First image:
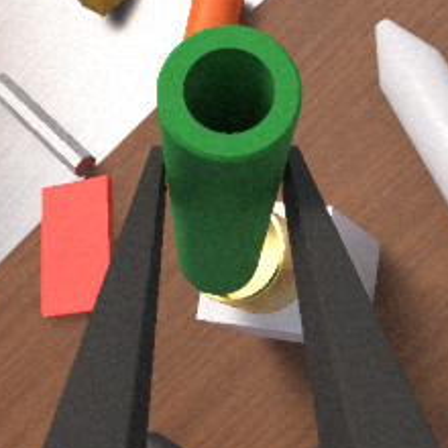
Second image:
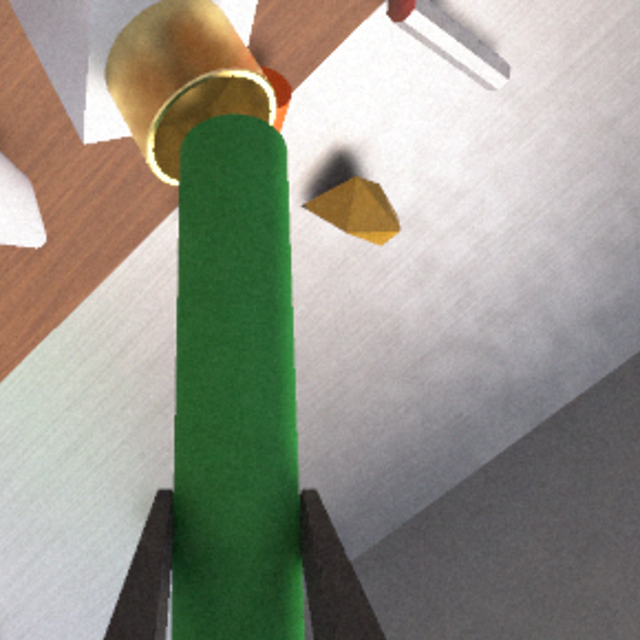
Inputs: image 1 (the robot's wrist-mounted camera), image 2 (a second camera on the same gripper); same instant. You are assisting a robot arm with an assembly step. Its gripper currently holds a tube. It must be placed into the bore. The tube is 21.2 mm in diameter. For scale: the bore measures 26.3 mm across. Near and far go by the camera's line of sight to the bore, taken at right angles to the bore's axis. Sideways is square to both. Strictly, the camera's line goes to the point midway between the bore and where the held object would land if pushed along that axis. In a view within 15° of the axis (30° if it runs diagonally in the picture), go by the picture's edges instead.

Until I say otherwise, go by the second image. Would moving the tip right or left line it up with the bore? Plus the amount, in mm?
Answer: left, 1.2 mm
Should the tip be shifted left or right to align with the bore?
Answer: left
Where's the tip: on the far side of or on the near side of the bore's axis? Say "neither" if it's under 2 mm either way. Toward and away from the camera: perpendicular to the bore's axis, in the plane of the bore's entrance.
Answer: near side
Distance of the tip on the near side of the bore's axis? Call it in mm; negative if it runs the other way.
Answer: 2.9
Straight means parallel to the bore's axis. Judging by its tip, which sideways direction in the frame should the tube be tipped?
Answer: Left
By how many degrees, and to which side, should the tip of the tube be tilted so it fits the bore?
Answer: 22.7° to the left
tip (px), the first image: (219, 255)
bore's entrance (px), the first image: (234, 250)
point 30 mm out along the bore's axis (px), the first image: (186, 228)
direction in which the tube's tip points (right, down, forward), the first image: [0.00, 0.28, 0.96]
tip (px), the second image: (233, 155)
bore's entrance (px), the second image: (212, 131)
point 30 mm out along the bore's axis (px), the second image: (276, 239)
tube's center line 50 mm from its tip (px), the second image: (235, 374)
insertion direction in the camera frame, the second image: [-0.41, -0.83, 0.37]
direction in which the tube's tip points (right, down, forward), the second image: [0.00, -0.92, 0.39]
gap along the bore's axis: 10.2 mm
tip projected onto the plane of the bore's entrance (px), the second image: (212, 119)
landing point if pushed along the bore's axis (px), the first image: (234, 261)
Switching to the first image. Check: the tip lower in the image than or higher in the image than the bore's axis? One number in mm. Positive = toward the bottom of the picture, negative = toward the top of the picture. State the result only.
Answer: 2.8
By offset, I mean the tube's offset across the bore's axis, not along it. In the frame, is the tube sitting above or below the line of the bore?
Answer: Below
